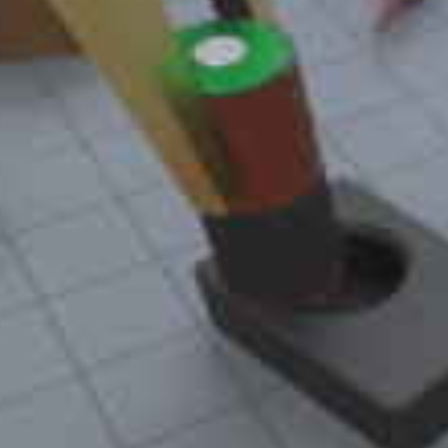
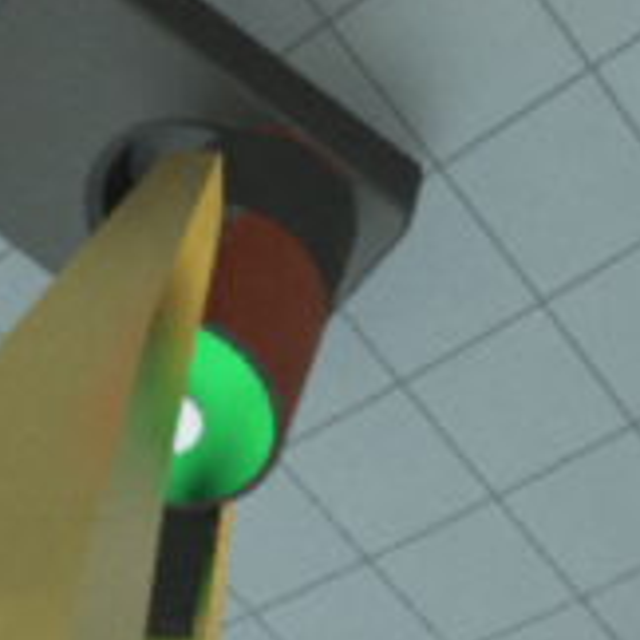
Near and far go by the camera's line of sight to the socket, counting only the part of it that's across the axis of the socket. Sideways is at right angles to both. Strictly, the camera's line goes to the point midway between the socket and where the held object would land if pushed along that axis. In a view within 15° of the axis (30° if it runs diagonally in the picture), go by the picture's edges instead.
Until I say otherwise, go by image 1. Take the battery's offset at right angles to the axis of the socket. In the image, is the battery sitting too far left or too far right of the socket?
Left
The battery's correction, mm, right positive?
11.3 mm
